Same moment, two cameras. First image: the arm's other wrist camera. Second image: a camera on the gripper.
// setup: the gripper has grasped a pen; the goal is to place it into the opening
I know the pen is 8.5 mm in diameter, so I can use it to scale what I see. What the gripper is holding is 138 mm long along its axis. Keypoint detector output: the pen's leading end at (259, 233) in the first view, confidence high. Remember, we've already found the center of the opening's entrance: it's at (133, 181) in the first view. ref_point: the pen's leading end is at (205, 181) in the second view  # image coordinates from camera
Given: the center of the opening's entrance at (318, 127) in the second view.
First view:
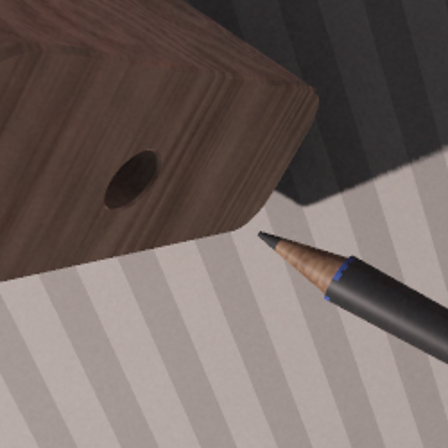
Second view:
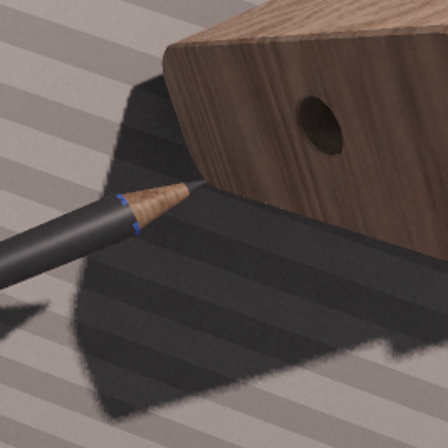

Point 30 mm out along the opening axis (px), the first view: (332, 296)
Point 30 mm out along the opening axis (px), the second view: (121, 203)
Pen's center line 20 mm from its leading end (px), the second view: (84, 231)
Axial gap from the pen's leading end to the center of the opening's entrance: 16.5 mm
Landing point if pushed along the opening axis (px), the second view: (315, 138)
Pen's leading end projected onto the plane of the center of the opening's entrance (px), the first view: (147, 167)
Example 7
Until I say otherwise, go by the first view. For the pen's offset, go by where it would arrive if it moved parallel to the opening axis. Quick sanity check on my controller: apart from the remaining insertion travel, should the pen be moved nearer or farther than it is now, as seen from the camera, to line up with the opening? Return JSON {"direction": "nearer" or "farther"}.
{"direction": "nearer"}
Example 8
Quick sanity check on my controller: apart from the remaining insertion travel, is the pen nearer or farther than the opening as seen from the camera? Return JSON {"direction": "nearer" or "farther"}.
{"direction": "farther"}
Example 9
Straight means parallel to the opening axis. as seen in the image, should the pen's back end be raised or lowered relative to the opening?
it should be lowered.
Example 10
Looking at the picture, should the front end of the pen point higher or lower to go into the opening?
higher
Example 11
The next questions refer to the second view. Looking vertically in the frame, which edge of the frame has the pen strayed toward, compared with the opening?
The bottom edge
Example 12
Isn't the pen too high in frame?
No
